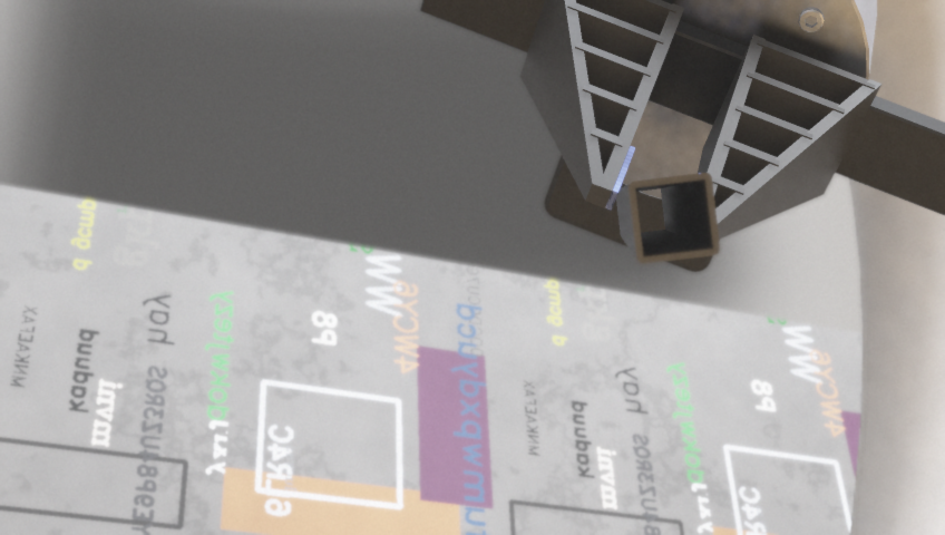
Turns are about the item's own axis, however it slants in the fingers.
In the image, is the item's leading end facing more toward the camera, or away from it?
Toward
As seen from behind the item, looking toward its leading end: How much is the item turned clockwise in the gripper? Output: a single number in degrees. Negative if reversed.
29
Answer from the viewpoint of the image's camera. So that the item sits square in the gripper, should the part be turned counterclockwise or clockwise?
Clockwise
